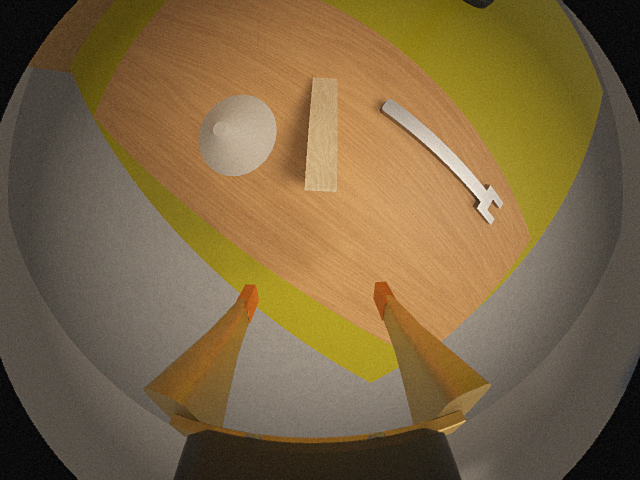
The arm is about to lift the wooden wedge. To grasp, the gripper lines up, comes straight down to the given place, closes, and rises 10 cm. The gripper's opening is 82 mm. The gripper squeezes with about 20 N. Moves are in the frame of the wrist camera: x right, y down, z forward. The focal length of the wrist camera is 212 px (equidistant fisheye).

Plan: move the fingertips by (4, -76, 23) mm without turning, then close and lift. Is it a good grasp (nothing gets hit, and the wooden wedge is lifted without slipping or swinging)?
Yes.

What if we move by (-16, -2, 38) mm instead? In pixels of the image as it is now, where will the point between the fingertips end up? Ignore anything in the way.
(297, 280)

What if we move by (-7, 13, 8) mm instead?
(306, 306)

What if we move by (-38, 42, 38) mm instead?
(274, 325)

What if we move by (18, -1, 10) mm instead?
(341, 287)

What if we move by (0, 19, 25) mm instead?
(316, 307)

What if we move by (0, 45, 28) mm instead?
(316, 334)

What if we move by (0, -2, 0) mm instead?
(315, 290)

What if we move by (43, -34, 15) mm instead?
(372, 243)
